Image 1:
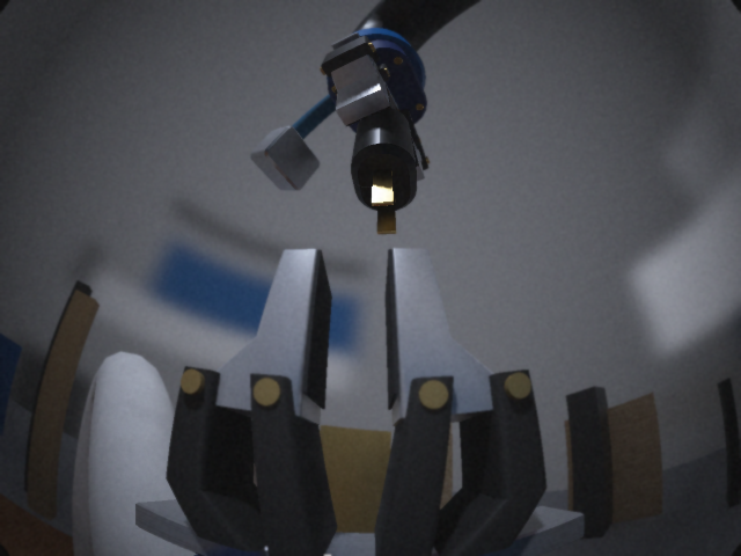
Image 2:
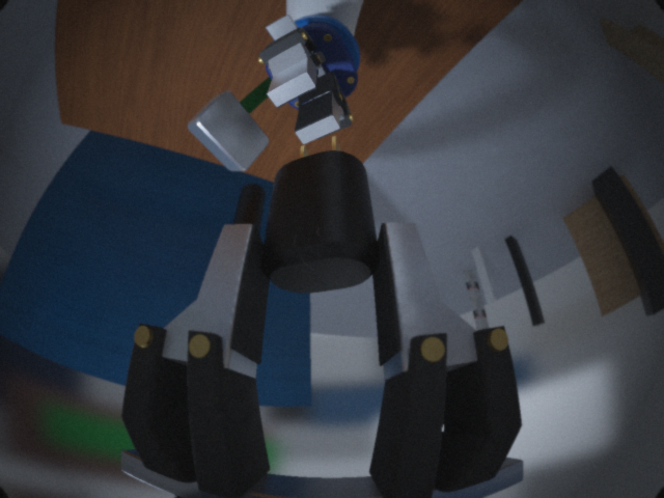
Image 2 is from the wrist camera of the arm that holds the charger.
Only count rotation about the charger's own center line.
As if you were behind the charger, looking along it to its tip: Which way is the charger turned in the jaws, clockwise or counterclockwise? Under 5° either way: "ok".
counterclockwise
